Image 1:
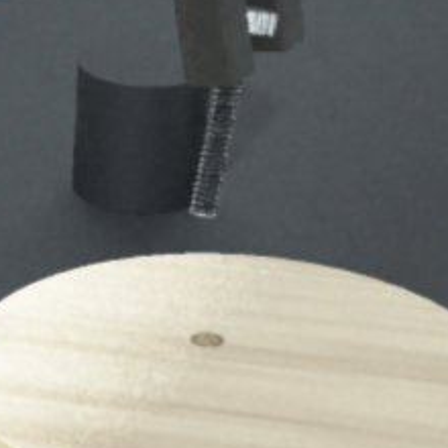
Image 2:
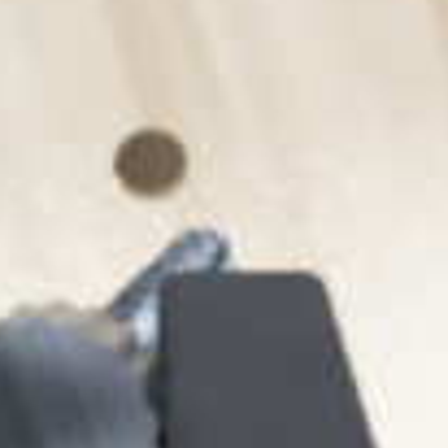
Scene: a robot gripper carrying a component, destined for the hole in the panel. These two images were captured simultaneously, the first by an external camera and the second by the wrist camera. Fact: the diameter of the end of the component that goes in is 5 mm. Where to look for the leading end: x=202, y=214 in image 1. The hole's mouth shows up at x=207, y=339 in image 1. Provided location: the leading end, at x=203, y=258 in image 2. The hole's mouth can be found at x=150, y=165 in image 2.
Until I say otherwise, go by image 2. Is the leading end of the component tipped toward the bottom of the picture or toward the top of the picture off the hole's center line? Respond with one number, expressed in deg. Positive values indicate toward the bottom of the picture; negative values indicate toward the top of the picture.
0
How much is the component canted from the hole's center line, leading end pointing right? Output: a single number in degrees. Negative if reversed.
+17
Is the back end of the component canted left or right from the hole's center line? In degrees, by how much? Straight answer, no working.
Left, 17°
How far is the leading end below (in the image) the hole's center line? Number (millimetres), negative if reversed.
+1.7
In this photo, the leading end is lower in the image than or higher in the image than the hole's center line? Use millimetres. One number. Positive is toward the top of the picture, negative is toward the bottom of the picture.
-1.7
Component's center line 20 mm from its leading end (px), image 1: x=224, y=105
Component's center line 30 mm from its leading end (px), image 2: x=85, y=386
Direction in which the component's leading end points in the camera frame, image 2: [0.32, -0.16, 0.93]
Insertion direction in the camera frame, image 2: [0.03, -0.17, 0.98]
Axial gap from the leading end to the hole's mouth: 25.6 mm
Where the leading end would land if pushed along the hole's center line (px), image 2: x=175, y=184
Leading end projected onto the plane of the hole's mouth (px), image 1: x=193, y=341
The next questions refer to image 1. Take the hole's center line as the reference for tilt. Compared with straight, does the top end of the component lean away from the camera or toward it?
away
